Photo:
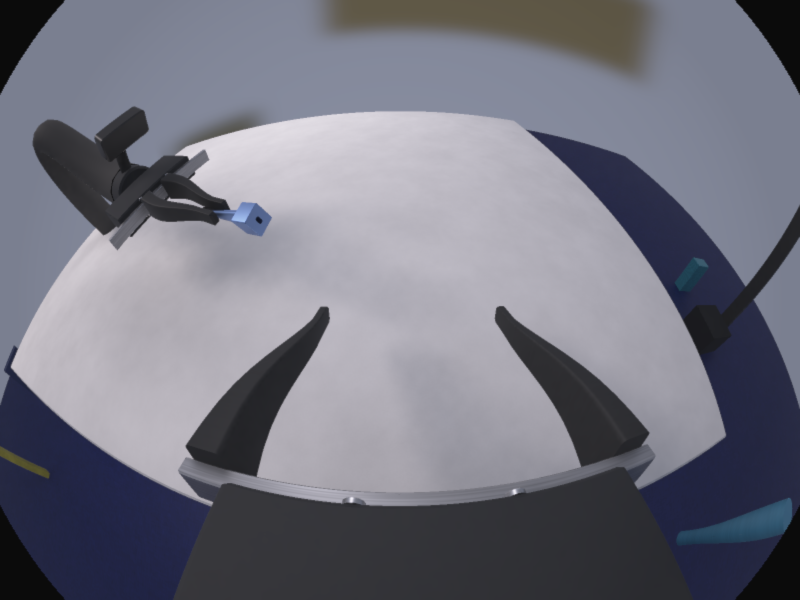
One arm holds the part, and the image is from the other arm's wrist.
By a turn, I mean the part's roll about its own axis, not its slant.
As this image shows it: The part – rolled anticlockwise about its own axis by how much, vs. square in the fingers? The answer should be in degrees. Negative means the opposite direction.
17.9

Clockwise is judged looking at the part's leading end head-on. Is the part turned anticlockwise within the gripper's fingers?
yes
